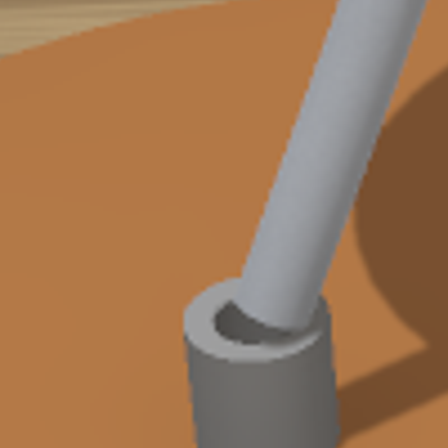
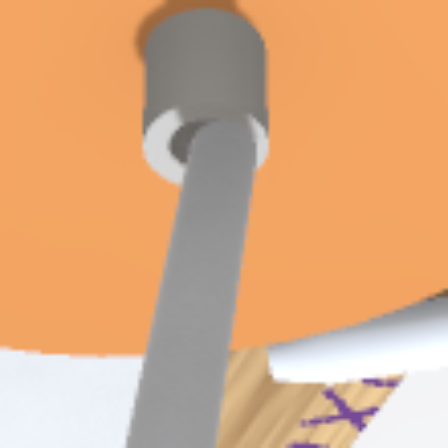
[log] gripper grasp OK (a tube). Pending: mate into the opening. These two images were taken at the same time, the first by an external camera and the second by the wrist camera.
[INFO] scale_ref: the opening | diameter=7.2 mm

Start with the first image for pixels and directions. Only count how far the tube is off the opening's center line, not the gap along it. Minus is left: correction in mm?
-1.3 mm
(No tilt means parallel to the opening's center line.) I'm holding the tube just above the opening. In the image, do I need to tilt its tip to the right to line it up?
Yes
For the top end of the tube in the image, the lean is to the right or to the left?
right
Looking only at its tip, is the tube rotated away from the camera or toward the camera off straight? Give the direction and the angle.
Toward the camera, 12°
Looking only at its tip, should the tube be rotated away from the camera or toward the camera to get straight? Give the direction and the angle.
Away from the camera, 12°
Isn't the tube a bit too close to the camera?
Yes
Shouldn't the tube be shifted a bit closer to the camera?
No
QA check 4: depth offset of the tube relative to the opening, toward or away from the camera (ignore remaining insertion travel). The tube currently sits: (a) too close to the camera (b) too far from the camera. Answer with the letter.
a
